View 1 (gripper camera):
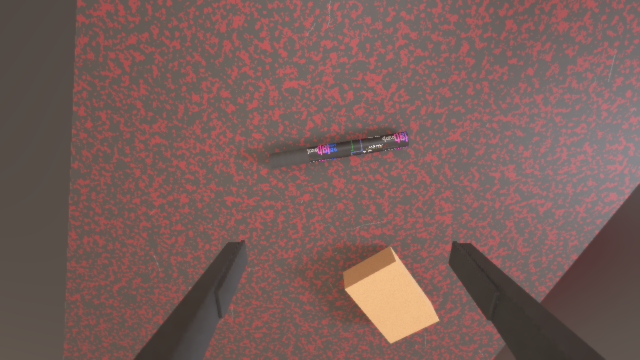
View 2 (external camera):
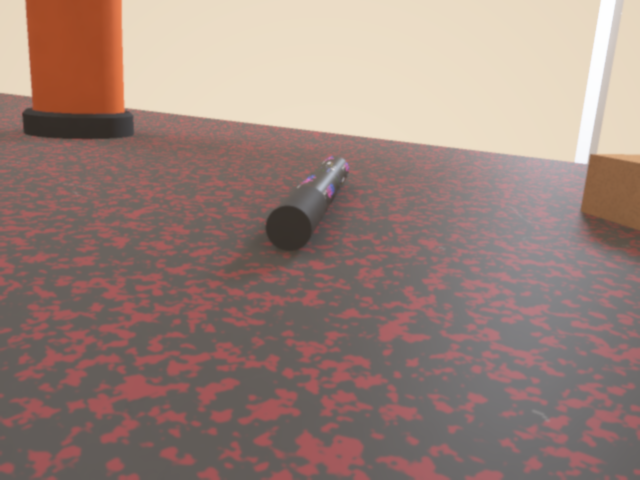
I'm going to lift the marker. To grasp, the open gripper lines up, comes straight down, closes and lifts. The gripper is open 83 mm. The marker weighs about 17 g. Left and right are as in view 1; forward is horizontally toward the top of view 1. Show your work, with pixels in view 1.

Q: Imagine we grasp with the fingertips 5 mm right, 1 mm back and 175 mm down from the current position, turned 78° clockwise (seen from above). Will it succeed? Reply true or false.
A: Open fingertips: [330, 110] and [345, 187]
Their height above the table: 8 mm
Way in: clear.
The fingers overlap it by 9 mm from their tips.
Width at the pads: 15 mm
Once gripped, the pads press on it head-on.
Weight: about 17 g
Center of mass: [337, 150], 1 mm horizontally from the middle of where it's gripped
The pads can hold that.
Answer: true
